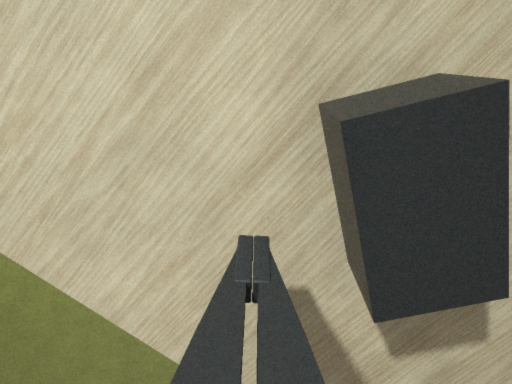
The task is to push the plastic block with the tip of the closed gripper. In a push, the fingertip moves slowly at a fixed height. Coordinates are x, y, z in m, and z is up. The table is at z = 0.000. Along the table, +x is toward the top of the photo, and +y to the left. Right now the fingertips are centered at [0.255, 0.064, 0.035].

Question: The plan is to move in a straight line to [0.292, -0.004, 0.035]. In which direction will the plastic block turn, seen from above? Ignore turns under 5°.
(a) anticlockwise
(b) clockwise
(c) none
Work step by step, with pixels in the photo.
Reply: The push goes from [253, 245] to [449, 151].
In the photo, it goes mostly right.
The center of mass is at [407, 194]. Projected to the push's height, it's at [421, 207].
The push's line passes above the center of mass.
Pushing right, above the center of mass, turns it clockwise.
Answer: b
